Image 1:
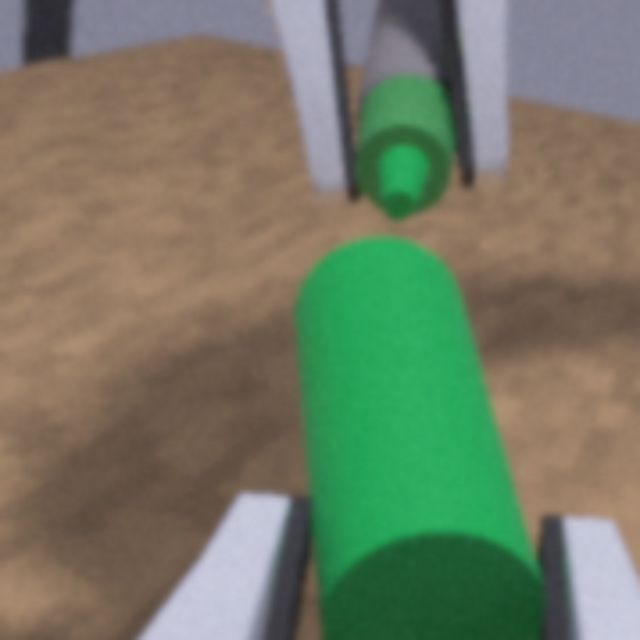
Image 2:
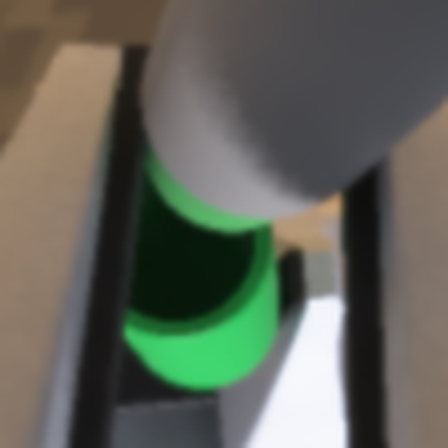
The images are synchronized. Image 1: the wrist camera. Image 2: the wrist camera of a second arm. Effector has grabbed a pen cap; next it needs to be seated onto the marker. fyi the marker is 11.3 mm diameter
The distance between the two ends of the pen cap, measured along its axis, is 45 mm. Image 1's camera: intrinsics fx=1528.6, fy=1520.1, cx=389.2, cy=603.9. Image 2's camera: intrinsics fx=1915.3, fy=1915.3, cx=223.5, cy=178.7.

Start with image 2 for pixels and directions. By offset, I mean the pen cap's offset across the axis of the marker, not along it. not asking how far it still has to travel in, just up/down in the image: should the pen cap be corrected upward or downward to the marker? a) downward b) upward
b
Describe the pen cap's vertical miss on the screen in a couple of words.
Too far down
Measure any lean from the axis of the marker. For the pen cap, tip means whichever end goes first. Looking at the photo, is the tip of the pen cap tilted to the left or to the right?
To the left.
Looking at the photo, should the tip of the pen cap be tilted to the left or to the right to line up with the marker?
To the right.
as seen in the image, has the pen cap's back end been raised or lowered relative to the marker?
it's been lowered.
